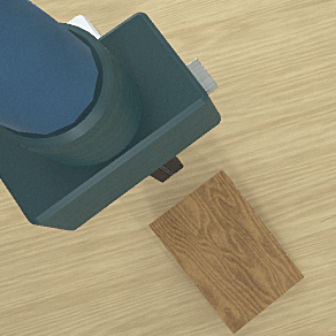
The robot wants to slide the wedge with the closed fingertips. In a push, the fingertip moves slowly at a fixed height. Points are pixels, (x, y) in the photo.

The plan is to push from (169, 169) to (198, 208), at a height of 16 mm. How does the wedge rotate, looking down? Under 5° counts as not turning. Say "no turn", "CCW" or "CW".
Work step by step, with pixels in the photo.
In the photo, it goes mostly down.
The center of mass is at (218, 237).
The push's line passes through the center of mass.
Pushing down, through the center of mass, slides it with almost no turn.
Answer: no turn
